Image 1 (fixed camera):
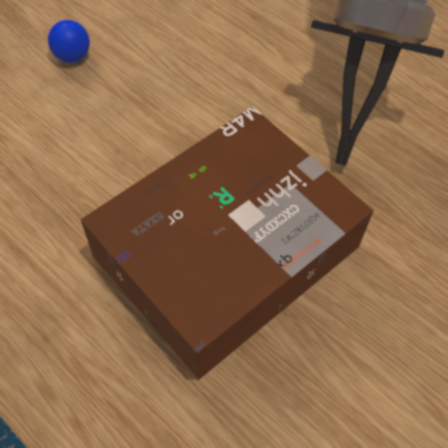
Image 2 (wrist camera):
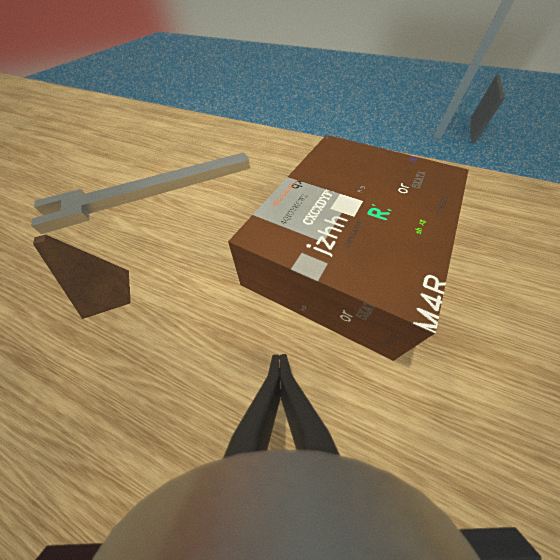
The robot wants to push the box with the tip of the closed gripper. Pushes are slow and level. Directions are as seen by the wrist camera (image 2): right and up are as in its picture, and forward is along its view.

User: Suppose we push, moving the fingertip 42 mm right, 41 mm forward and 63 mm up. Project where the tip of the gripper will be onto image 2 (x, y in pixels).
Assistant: (331, 271)

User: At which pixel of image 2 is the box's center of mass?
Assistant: (353, 227)

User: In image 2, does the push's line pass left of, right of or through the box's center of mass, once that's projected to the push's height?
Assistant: Through it

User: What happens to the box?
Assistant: It slides along with almost no turn.
